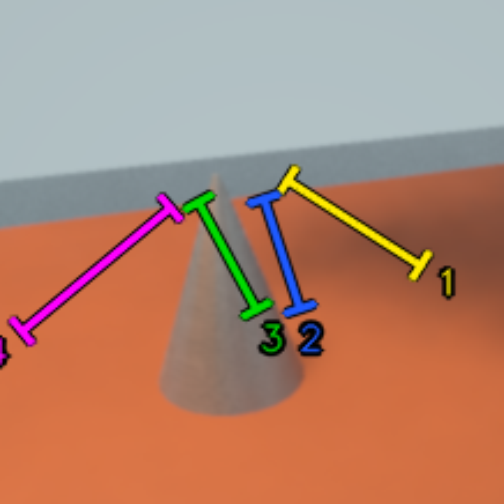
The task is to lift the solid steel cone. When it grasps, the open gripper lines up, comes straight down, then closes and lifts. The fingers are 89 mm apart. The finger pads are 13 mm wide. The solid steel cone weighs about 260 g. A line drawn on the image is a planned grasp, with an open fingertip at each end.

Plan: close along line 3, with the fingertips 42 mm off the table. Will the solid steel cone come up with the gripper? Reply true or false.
true
